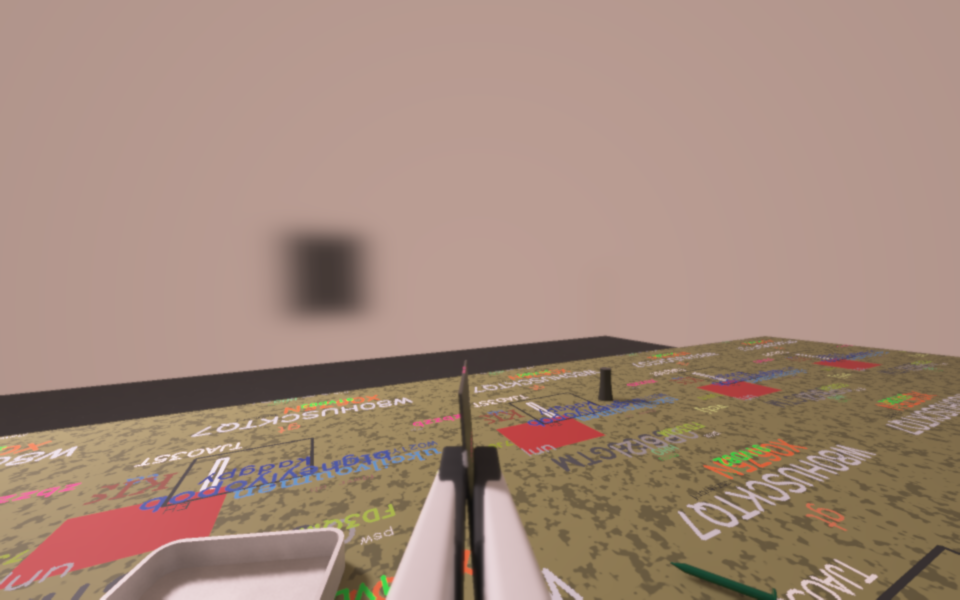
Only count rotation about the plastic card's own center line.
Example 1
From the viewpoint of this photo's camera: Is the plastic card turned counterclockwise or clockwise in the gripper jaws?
Counterclockwise
